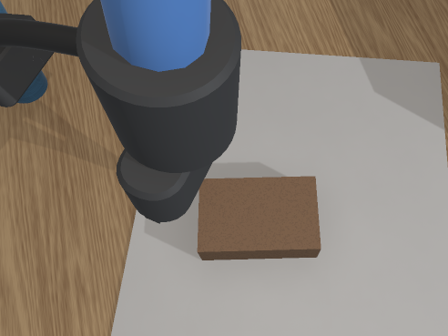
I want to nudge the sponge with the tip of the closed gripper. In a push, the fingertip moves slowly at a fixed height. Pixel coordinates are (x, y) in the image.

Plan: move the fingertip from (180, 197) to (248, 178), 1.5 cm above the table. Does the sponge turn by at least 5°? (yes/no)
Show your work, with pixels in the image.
In the image, it goes mostly right.
The center of mass is at (258, 218).
The push's line passes above the center of mass.
Pushing right, above the center of mass, turns it clockwise.
Answer: yes
